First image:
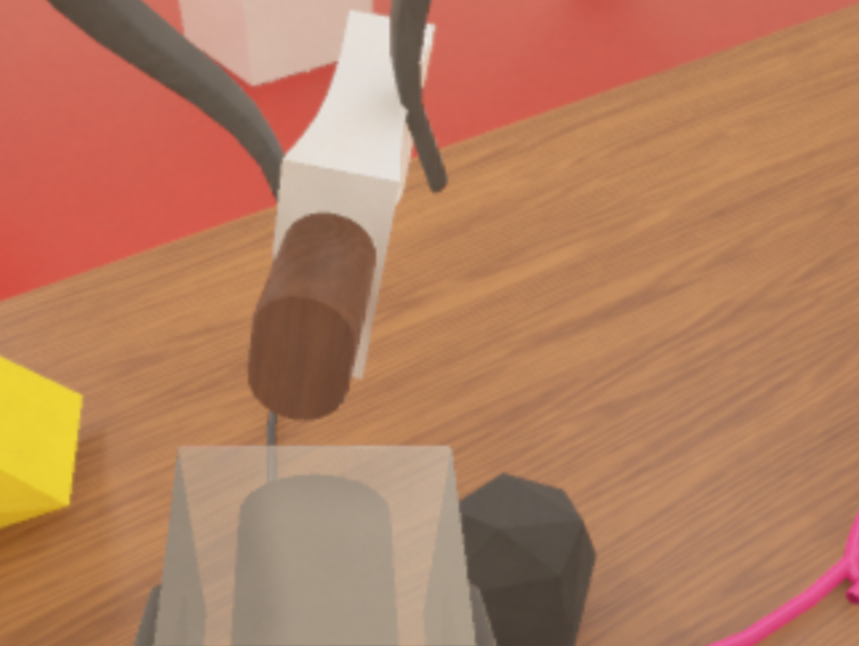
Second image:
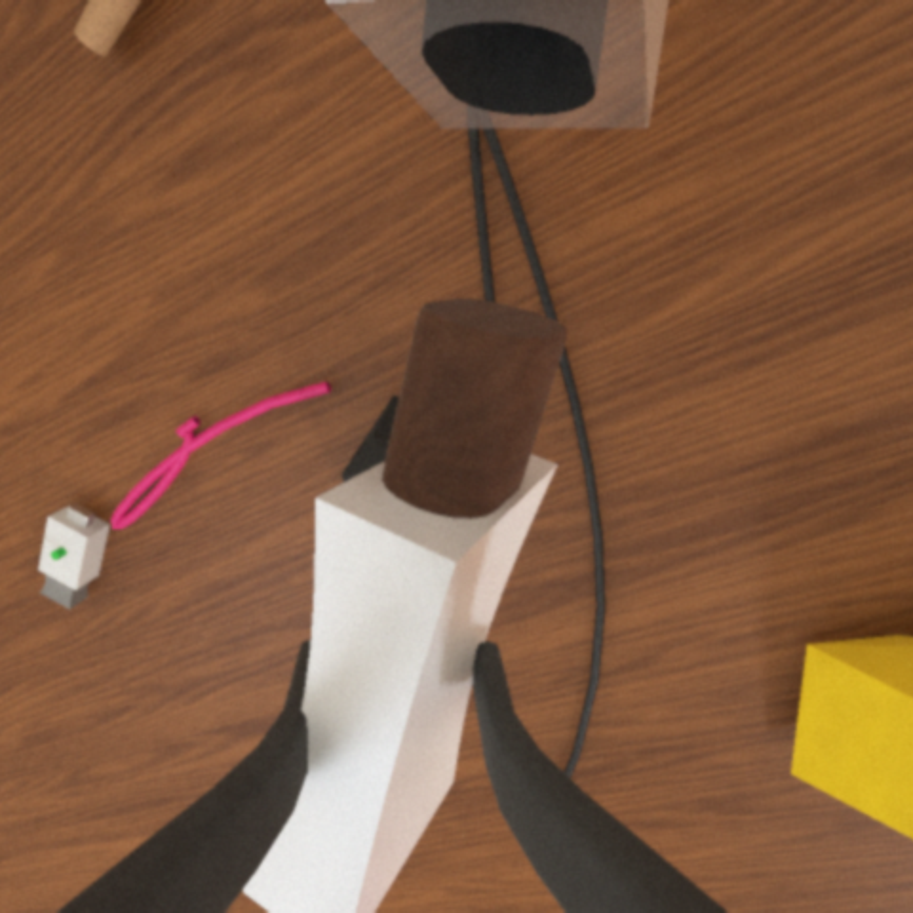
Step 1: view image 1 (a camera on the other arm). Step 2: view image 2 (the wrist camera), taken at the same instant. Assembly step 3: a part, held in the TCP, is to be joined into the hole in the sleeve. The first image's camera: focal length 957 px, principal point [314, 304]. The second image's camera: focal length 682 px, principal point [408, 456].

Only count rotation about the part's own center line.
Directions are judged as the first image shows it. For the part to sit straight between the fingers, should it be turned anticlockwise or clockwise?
anticlockwise

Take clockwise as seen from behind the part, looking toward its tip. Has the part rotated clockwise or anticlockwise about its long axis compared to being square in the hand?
anticlockwise

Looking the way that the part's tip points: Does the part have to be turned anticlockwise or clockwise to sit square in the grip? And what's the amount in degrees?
28.0 degrees clockwise
